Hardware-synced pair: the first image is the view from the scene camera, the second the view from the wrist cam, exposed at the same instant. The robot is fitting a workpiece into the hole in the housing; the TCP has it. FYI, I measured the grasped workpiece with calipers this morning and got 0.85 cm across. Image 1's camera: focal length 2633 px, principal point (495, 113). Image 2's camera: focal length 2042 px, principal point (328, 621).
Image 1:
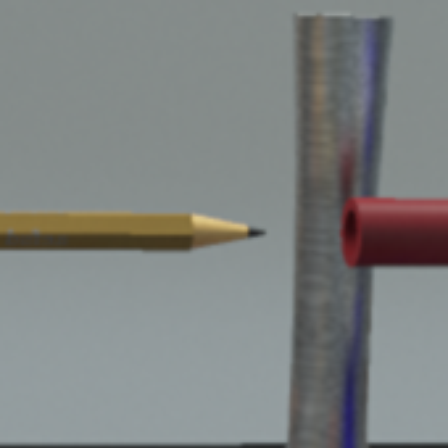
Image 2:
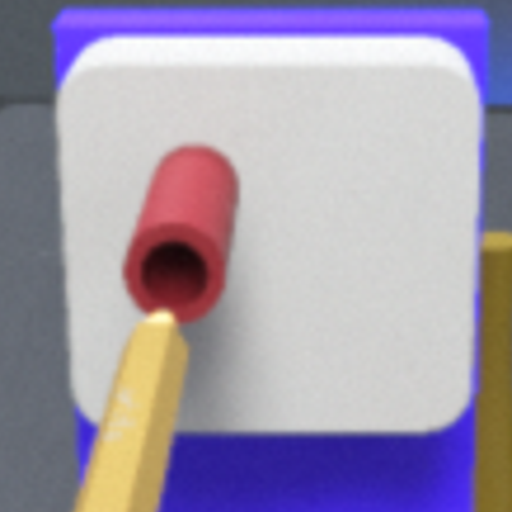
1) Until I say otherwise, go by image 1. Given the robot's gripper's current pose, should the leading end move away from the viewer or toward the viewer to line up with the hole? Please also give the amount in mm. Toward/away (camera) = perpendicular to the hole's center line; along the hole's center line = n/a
0.0 mm
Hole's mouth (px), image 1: (350, 232)
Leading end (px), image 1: (265, 232)
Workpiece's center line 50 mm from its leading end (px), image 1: (23, 231)
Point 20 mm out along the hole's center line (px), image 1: (258, 232)
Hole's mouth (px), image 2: (174, 273)
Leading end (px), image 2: (165, 312)
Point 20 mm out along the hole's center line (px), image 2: (164, 315)
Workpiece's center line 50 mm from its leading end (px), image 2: (132, 443)
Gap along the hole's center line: 18.4 mm
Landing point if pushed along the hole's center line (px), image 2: (174, 274)
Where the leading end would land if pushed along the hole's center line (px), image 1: (350, 233)
